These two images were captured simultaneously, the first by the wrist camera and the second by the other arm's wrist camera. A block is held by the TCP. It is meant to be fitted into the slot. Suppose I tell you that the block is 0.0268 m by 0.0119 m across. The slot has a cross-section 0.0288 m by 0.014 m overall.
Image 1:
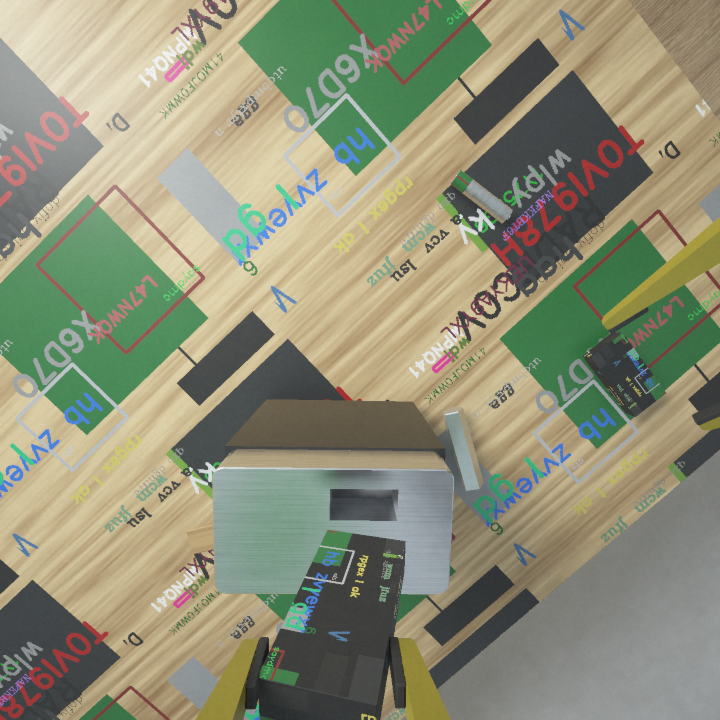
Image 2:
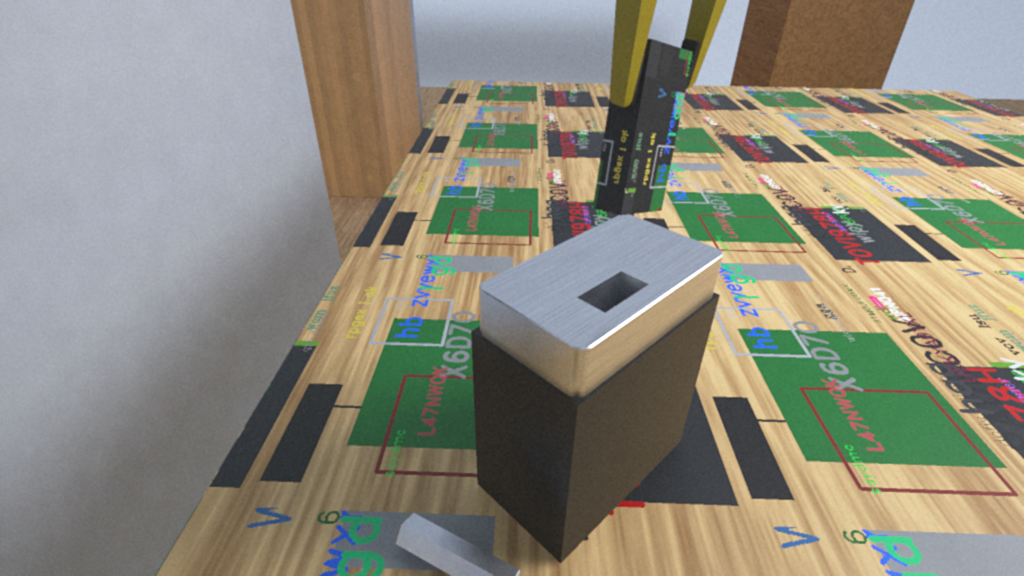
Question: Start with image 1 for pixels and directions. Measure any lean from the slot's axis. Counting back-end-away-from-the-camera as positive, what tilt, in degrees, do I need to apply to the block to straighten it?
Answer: -5 degrees

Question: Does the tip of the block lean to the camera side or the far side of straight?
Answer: It leans to the camera side, by 5°.

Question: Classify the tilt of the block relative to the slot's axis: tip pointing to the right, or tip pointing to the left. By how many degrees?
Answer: right, 14°

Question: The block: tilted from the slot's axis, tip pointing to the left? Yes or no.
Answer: no

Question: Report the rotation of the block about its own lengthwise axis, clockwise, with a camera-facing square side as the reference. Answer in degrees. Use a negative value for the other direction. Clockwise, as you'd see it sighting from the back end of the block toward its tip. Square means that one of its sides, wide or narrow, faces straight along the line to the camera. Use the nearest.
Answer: -14

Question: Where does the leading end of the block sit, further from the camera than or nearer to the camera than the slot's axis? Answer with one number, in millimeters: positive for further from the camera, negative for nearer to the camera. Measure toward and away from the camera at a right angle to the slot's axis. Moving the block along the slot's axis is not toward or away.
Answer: -1.0

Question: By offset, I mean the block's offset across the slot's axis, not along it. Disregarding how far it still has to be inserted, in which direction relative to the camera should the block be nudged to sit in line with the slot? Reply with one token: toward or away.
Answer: away
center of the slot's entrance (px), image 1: (363, 505)
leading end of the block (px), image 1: (365, 550)
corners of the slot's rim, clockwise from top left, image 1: (329, 488), (398, 489), (397, 520), (329, 520)
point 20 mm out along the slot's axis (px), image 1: (365, 529)
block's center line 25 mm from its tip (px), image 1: (348, 607)
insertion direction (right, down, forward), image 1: [-0.03, -0.12, 0.99]
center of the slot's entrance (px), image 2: (613, 290)
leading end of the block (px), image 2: (628, 209)
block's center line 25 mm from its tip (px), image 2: (640, 138)
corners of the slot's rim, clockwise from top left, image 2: (576, 297), (621, 271), (649, 284), (605, 312)
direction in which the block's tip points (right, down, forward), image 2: [-0.11, 0.94, 0.32]
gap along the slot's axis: 35.4 mm
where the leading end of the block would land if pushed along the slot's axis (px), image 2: (616, 291)
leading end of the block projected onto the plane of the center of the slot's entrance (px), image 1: (362, 503)

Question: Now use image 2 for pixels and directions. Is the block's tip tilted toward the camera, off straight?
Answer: Yes.

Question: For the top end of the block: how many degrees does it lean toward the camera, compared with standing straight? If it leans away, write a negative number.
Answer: -15°

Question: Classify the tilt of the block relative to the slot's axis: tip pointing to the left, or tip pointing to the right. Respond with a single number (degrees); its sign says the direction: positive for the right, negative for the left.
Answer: -2

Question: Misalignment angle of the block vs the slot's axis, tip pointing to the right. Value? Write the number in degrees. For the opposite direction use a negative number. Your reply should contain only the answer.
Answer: -2

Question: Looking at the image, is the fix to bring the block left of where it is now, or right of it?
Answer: The fix is to bring it left.
